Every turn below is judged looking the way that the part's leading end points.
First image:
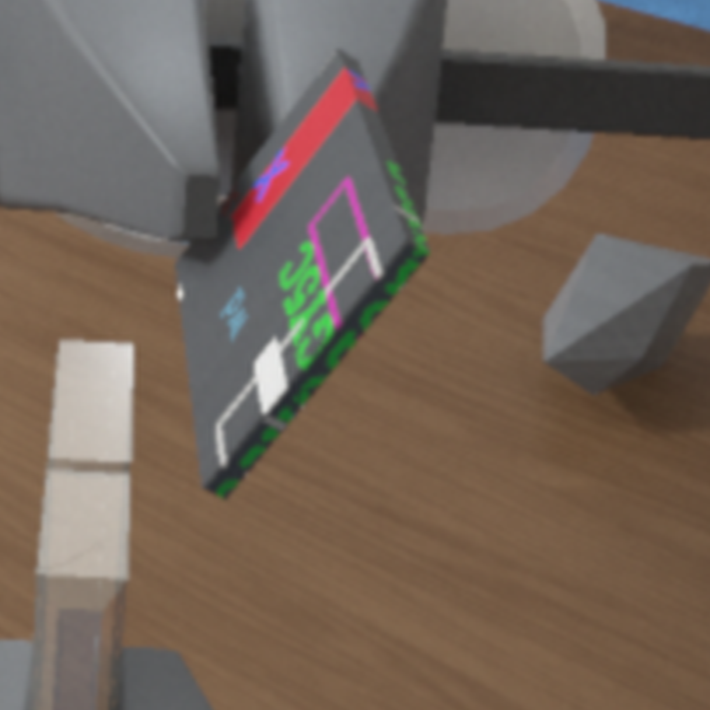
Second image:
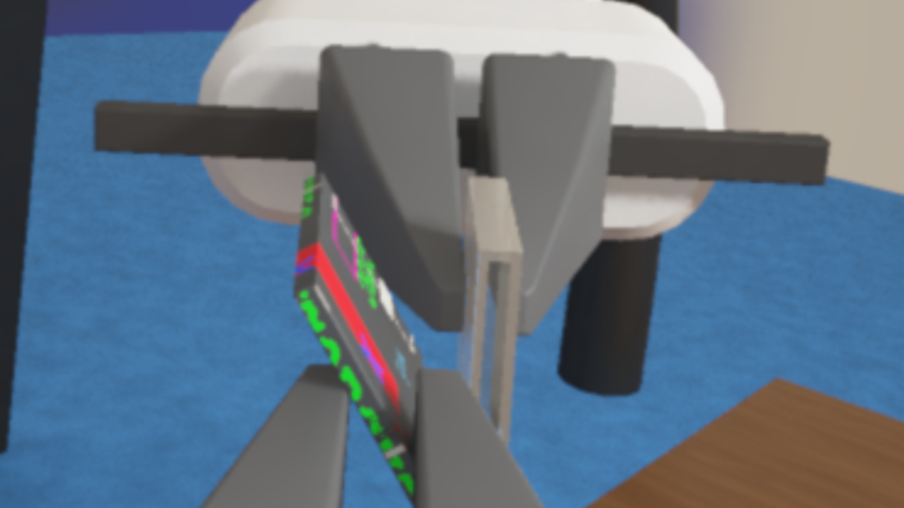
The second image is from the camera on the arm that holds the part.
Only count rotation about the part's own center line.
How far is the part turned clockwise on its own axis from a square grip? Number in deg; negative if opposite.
-29.7
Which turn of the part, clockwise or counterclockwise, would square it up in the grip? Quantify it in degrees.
Clockwise, 29.7°
